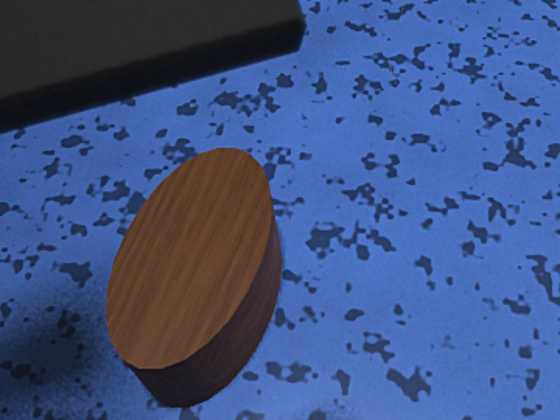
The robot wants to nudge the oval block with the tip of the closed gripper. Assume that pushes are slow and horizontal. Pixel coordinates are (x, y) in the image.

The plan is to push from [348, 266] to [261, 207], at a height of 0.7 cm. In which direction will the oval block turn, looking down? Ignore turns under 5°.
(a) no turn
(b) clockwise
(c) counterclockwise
c
